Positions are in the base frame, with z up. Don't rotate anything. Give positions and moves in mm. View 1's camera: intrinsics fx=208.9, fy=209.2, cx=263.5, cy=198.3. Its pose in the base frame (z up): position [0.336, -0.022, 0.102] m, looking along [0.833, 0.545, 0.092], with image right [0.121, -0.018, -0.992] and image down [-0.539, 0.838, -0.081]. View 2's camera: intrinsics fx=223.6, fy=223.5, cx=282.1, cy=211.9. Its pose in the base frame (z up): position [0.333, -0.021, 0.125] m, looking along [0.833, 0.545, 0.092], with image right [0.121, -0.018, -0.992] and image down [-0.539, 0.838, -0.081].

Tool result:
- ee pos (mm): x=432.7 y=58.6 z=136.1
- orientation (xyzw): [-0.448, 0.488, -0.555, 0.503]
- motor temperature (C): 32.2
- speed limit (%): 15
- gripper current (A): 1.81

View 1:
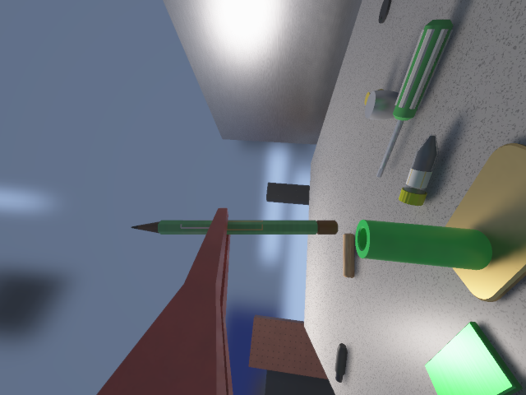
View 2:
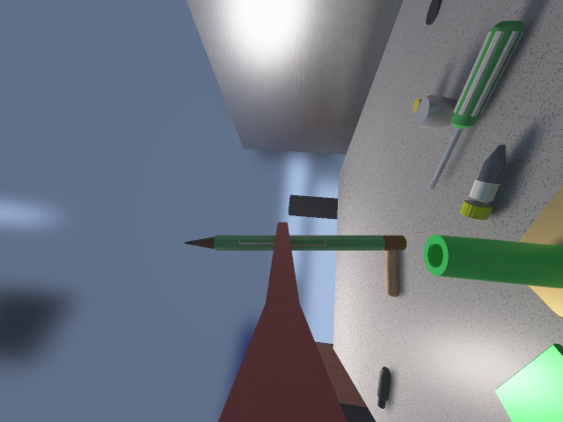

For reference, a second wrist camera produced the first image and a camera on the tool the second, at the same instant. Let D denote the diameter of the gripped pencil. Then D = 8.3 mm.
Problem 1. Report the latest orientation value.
[-0.448, 0.488, -0.555, 0.503]
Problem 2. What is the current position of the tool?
x=432.7 y=58.6 z=136.1
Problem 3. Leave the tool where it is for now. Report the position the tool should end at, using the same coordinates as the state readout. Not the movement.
x=432.7 y=58.6 z=136.1
